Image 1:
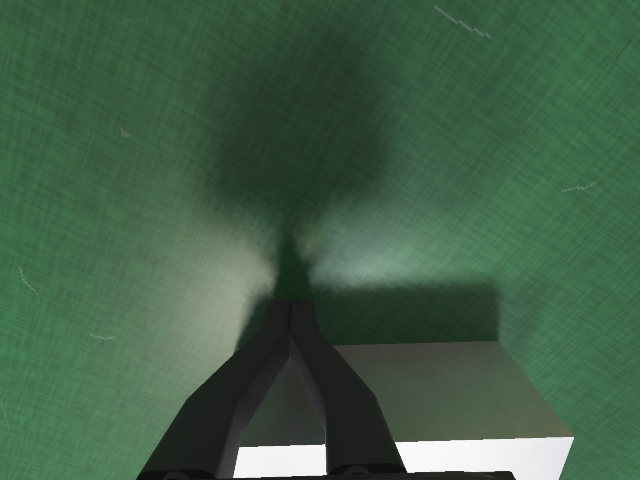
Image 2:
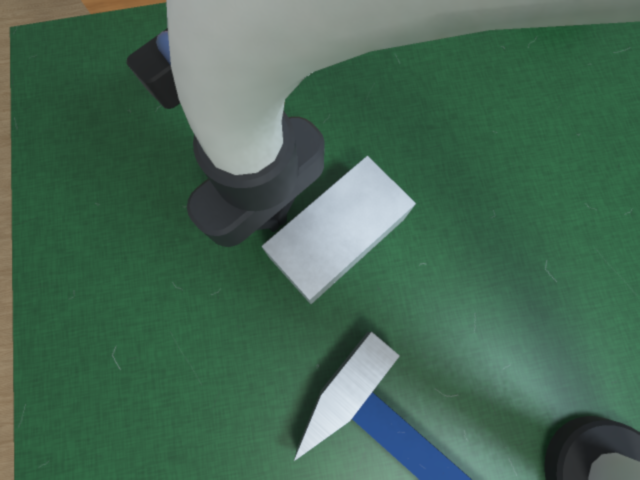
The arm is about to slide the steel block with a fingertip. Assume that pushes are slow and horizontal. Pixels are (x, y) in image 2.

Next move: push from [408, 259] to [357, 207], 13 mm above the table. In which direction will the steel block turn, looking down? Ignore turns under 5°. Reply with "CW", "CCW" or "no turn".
CCW
